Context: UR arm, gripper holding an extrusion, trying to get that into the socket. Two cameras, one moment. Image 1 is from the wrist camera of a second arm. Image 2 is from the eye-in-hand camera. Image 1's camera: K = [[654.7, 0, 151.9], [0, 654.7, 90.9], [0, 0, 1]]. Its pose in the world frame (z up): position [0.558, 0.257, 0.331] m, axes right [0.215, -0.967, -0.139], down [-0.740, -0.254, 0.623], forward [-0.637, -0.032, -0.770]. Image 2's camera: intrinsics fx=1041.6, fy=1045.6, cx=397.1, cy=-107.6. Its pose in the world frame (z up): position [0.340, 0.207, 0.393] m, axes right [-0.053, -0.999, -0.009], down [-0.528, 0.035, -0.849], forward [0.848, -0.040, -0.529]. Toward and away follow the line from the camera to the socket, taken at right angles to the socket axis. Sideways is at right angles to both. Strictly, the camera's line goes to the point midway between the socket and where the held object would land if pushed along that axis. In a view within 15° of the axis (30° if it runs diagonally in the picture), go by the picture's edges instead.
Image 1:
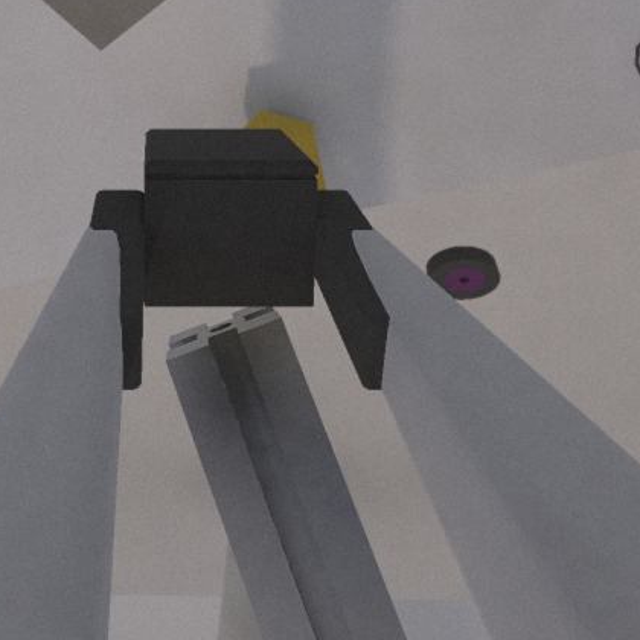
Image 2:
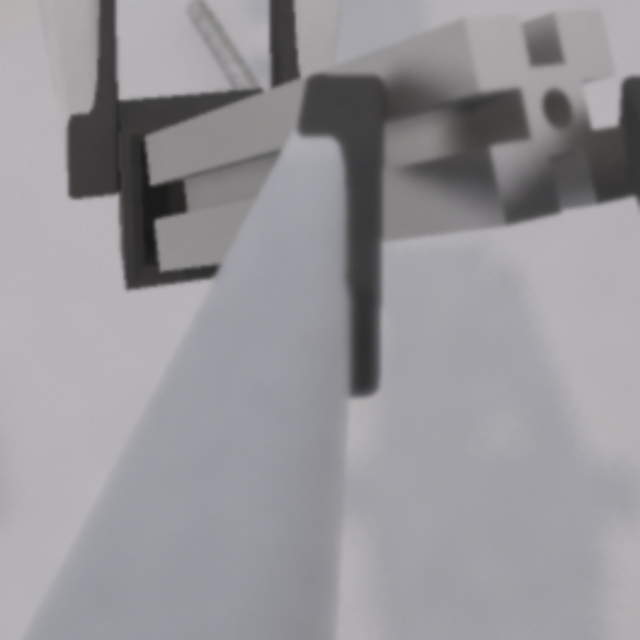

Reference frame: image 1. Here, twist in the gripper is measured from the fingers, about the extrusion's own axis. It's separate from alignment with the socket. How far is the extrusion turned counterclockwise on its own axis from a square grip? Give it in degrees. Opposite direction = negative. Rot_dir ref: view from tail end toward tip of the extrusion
13
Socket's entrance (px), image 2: [206, 199]
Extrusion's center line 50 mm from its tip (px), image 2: [395, 148]
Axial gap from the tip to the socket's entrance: 8.6 mm
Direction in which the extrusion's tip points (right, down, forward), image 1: [-0.35, -0.92, 0.18]
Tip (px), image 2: [211, 192]
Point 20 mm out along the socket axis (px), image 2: [222, 235]
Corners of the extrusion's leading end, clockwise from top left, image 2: [145, 136], [258, 122], [275, 247], [160, 271]
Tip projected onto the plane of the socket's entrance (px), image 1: [221, 281]
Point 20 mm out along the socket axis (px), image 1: [218, 377]
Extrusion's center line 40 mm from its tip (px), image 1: [309, 566]
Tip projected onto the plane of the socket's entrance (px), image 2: [205, 179]
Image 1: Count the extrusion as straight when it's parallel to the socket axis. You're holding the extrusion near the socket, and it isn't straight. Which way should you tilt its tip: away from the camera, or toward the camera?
toward
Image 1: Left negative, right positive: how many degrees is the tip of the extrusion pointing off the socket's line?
-22°
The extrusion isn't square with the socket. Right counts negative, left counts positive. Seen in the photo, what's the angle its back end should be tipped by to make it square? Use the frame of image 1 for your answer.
22°
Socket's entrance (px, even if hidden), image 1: [220, 273]
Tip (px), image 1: [220, 327]
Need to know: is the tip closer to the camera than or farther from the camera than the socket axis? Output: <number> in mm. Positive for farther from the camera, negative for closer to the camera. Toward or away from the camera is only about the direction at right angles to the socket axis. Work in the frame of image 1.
-3.3
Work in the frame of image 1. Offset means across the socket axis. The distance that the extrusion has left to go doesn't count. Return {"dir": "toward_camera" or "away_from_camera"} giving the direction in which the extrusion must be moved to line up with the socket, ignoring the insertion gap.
{"dir": "away_from_camera"}
